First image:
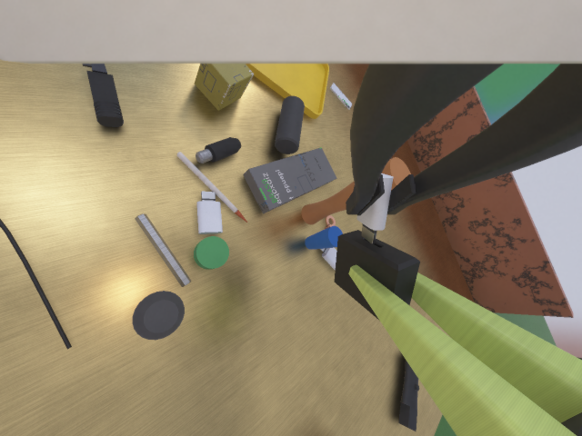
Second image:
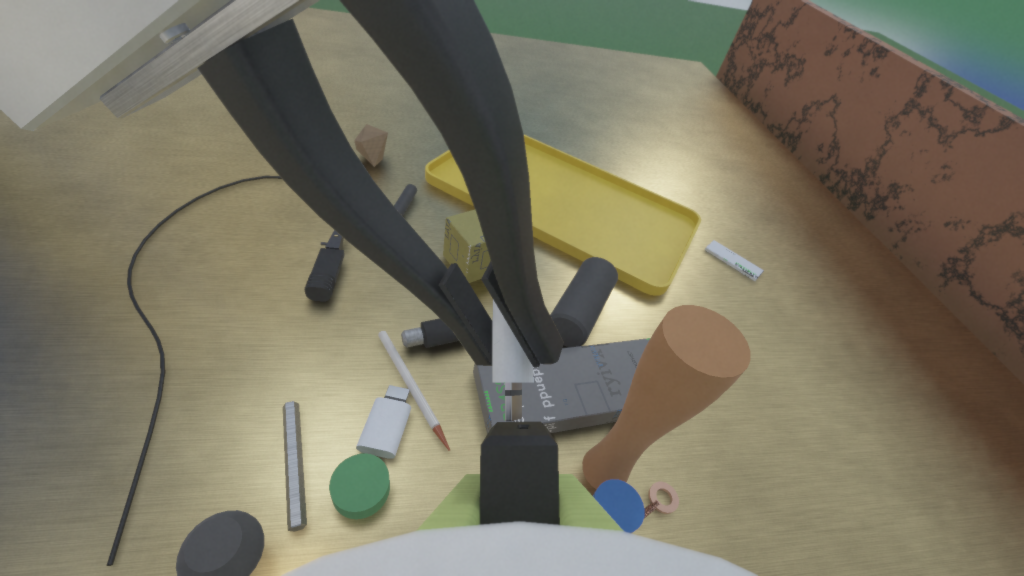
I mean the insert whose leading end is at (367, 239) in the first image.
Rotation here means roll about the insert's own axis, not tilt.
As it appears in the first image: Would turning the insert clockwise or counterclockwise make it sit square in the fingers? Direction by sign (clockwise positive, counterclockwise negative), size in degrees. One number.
15
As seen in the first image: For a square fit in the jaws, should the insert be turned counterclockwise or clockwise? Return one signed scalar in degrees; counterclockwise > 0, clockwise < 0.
-15
